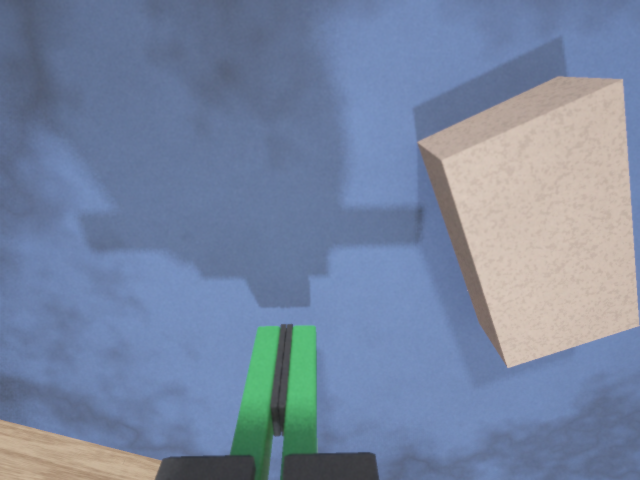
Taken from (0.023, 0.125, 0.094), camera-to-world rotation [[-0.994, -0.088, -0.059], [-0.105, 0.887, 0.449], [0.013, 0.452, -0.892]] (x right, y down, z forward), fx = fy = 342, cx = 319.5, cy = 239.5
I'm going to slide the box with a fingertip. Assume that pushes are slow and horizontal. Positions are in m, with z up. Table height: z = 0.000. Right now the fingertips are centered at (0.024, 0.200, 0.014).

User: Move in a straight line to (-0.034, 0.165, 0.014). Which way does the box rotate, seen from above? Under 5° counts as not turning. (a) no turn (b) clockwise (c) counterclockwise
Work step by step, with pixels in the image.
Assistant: The push goes from (287, 337) to (510, 253).
In the image, it goes mostly right.
The center of mass is at (530, 235). Projected to the push's height, it's at (539, 242).
The push's line passes through the center of mass.
Pushing right, through the center of mass, slides it with almost no turn.
Answer: a

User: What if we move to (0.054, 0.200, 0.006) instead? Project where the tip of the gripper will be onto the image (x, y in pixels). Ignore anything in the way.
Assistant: (196, 312)

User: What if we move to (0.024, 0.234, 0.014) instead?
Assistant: (281, 410)

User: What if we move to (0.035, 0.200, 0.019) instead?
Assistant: (250, 345)

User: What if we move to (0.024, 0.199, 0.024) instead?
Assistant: (285, 359)
